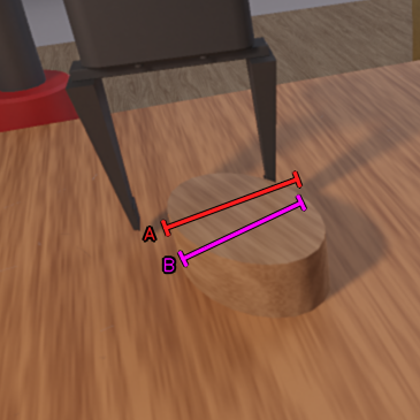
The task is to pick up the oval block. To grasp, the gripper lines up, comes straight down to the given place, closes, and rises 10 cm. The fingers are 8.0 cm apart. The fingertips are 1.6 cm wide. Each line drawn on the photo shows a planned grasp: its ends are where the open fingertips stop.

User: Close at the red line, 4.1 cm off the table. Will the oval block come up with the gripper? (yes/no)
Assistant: no
